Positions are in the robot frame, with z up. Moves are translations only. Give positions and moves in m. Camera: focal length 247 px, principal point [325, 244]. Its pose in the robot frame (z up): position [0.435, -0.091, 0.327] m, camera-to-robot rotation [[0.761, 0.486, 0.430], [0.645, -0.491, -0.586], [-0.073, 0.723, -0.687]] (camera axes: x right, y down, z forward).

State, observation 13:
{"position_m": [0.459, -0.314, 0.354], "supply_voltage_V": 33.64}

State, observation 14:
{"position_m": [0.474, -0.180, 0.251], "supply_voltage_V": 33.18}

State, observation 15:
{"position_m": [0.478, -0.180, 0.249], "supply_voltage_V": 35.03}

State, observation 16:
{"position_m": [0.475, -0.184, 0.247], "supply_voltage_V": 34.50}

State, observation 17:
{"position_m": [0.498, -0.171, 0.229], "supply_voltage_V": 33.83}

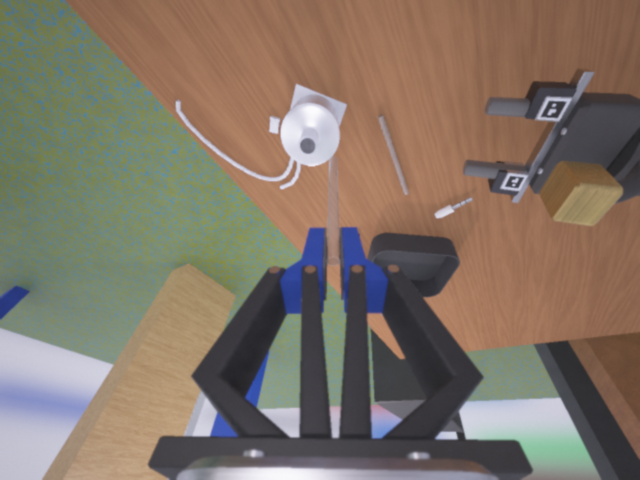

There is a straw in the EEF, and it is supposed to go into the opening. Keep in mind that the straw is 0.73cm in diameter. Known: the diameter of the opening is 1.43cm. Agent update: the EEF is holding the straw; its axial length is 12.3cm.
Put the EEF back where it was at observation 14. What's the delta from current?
[-0.024, -0.009, 0.022]
